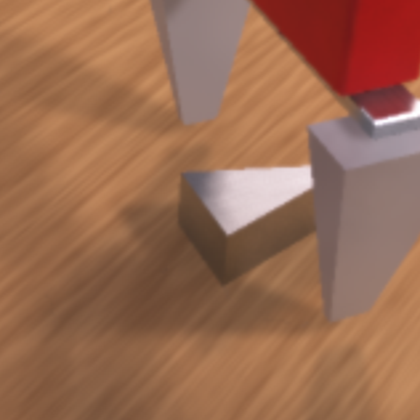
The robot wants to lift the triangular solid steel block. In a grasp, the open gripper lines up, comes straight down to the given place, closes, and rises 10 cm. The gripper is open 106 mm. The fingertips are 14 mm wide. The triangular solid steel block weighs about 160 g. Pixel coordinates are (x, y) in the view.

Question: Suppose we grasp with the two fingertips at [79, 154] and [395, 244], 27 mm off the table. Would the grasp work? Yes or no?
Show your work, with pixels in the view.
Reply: Way in: clear.
Between the pads: nothing. They close 5 mm short of it.
Answer: No
